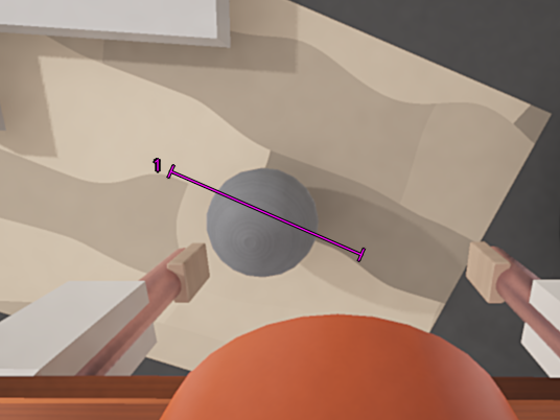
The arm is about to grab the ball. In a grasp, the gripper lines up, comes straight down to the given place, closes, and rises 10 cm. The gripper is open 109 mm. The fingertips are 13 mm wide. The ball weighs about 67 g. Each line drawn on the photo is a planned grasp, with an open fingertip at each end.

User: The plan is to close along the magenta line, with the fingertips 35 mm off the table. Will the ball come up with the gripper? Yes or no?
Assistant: Yes
